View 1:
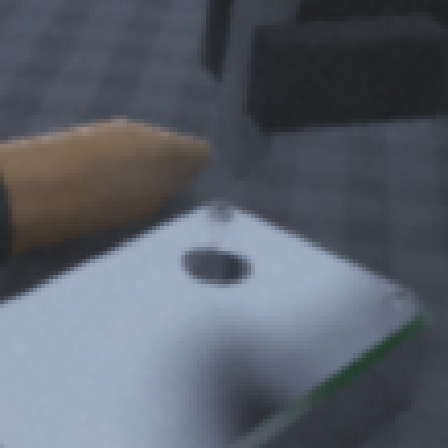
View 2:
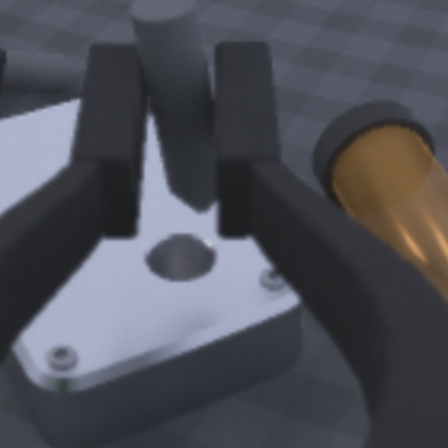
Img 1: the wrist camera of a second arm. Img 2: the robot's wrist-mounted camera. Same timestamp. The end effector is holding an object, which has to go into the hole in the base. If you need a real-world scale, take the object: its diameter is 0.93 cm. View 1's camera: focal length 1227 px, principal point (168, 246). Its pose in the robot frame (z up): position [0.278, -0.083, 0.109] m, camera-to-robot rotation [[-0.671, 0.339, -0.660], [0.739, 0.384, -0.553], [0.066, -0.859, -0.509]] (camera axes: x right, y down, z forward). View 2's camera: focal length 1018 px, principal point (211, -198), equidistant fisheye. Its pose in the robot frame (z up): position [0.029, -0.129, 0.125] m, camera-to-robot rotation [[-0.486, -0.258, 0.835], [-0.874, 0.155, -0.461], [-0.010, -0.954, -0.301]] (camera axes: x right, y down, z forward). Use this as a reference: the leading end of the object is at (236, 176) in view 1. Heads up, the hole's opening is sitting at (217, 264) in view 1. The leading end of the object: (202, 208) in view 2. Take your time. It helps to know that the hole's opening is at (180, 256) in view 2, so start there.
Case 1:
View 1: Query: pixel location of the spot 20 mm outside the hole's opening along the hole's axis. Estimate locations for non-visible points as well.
(228, 153)
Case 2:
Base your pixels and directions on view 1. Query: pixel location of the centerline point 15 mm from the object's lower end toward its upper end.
(250, 95)
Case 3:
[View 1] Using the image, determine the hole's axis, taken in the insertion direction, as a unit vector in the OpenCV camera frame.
[-0.07, 0.86, 0.51]
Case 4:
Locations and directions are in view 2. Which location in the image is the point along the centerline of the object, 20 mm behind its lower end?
(182, 105)
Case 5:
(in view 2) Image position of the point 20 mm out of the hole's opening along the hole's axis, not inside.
(177, 164)
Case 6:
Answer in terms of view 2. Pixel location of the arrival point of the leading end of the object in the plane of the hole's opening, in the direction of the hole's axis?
(203, 270)
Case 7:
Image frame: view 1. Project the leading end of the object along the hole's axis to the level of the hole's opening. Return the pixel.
(228, 250)
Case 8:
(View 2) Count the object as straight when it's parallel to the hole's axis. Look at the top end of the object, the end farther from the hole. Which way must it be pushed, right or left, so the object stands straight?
Right
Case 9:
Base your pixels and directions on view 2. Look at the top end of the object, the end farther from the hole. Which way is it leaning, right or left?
Left
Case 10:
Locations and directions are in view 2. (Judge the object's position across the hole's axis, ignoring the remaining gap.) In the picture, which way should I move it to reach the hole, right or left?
left
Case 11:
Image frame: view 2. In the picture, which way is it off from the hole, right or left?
right
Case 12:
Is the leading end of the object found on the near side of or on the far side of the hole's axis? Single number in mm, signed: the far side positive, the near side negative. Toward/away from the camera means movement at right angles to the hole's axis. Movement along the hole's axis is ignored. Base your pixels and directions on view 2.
-4
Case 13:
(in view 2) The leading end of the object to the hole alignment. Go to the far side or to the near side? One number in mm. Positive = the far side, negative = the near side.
4
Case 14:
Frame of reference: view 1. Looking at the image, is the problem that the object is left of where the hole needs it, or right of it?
It's right of it.
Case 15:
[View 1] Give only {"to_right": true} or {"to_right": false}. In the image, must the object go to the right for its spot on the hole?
{"to_right": false}
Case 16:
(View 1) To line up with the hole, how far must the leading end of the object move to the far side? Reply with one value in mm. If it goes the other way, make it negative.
-5
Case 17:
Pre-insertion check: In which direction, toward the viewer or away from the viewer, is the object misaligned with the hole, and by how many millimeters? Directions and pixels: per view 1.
Away from the viewer, 5 mm
